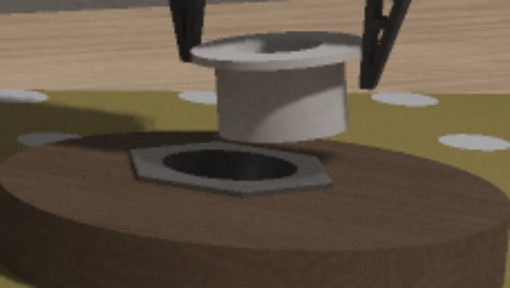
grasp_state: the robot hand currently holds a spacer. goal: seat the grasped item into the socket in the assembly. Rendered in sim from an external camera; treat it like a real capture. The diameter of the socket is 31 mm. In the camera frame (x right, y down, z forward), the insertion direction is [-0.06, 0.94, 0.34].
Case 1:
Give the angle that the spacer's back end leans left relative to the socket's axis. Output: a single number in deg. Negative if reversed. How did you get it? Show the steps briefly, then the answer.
Bottom at x=283, y=129
10 mm back along its center line: x=280, y=85
If it were straight, that would be at x=286, y=85
The difference has a component of 5.4 px left
At about 4.48 px/mm, that's 5.4 / 4.48 = 1.2 mm
Its back end leans asin(1.2 / 10) = 7° that way, so its bottom points right
Answer: 7
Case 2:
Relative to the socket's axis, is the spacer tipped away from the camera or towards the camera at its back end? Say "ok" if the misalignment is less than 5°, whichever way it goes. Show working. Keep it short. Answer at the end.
If it were straight, the spacer would be seen about 78° from end-on
It's seen about 79° from end-on
Its back end leans 79 - 78 = 1° away from the camera, so its bottom points towards the camera
Answer: ok
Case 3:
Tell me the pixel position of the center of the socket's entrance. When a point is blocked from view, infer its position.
x=229, y=164
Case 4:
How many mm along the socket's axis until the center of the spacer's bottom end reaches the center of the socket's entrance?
9.3 mm
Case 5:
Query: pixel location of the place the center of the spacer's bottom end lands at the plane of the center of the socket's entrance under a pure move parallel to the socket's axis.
x=280, y=170
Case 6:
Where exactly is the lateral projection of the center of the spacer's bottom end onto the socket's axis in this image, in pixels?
x=232, y=124
